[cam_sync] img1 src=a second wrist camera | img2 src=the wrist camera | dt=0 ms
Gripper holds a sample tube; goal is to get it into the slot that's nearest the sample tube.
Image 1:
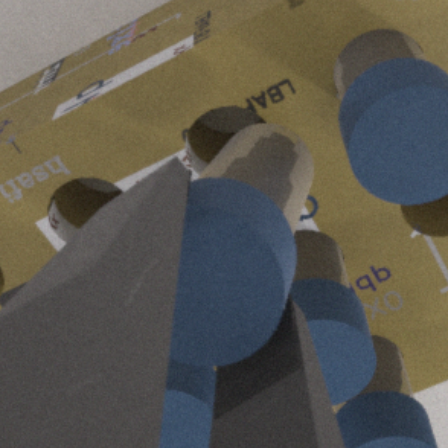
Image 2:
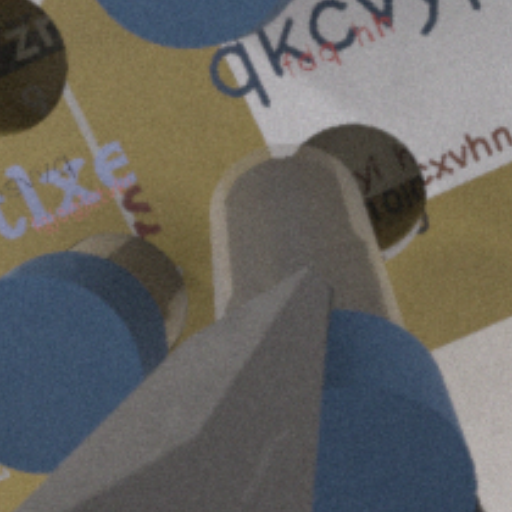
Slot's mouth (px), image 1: (230, 146)
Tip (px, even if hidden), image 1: (267, 167)
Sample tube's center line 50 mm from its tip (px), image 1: (222, 246)
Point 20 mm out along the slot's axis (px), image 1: (230, 189)
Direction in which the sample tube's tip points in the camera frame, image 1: [0.18, -0.22, 0.96]
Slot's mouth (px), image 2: (353, 196)
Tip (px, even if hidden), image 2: (286, 211)
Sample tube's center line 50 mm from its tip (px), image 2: (324, 406)
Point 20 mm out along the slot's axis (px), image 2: (343, 220)
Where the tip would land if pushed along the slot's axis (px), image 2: (296, 197)
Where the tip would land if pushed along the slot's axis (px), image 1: (265, 143)

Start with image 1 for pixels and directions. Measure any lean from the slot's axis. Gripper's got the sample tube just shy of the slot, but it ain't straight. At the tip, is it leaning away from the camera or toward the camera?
Away

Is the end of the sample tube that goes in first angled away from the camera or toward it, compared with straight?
away

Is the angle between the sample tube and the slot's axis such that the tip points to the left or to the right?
Right

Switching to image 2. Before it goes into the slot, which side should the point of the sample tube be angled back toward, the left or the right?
It should be angled back toward the right.
